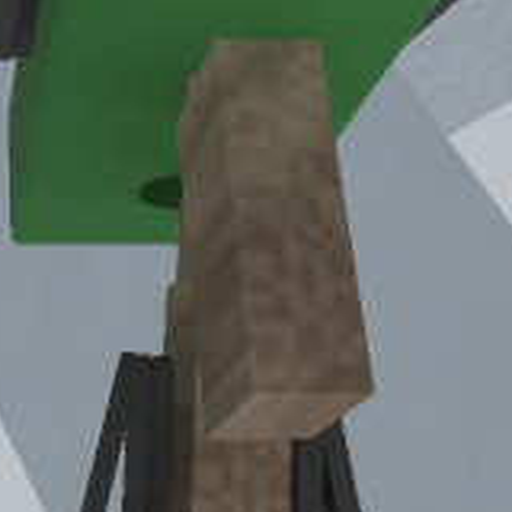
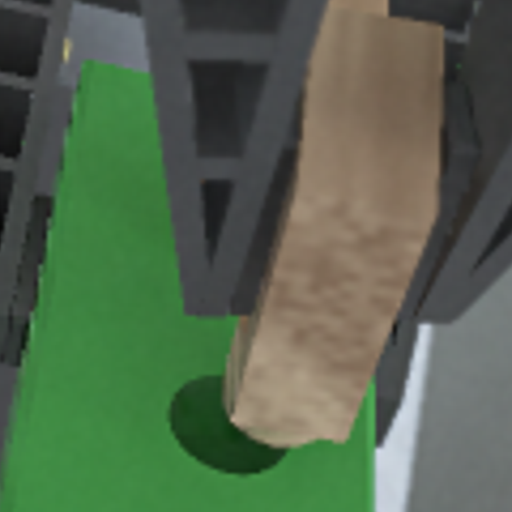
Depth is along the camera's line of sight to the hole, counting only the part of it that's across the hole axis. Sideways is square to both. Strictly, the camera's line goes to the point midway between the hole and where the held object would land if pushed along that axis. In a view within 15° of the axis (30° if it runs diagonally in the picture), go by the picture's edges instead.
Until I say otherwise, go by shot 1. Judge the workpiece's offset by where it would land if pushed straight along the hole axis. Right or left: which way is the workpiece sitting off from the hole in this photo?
right
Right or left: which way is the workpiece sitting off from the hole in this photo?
right
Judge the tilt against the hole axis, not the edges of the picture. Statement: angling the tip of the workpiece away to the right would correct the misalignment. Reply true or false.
false
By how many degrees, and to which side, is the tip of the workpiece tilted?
8° to the right
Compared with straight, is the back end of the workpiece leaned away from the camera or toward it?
Away from the camera
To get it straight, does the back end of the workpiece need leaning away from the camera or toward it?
Toward the camera
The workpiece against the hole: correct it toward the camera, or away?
away
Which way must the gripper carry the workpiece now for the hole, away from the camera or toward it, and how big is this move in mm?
Away from the camera, 1.2 mm.
